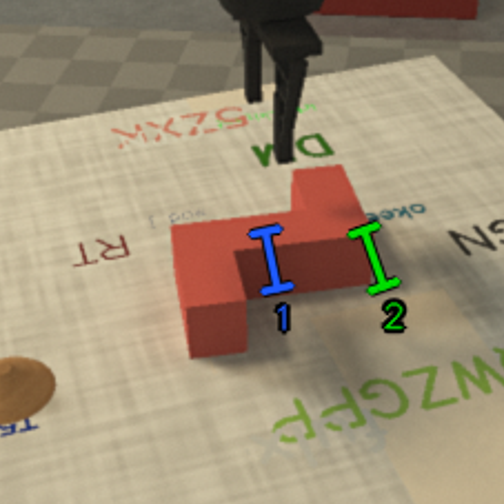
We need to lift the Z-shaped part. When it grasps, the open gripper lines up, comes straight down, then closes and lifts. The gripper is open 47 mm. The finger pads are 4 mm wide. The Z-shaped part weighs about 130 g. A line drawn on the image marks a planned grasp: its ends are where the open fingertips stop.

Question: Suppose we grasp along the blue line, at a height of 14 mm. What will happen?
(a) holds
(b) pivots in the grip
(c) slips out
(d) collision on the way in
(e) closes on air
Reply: a
